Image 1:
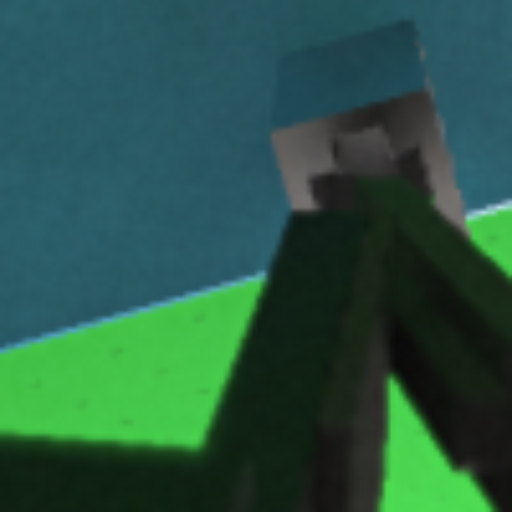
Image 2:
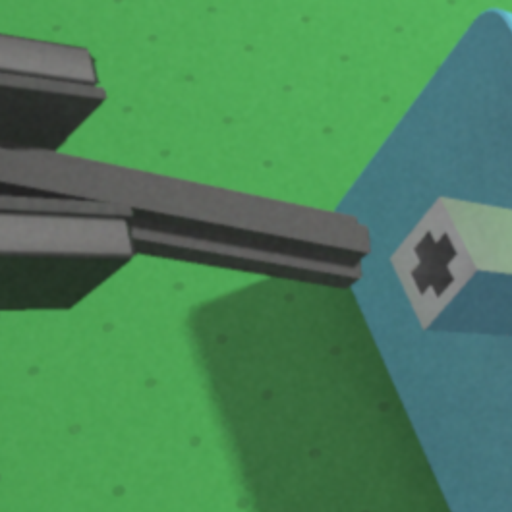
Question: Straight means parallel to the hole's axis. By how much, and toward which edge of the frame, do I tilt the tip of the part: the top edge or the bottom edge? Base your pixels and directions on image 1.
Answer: 5.6° toward the top edge
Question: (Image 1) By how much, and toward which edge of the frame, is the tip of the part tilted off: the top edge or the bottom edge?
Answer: 5.6° toward the bottom edge
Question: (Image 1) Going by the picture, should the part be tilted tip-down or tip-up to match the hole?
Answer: tip-up
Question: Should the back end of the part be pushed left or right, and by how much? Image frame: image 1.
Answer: Left, 7.0°
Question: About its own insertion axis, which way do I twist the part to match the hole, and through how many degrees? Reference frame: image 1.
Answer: Counterclockwise, through 18.3 degrees.
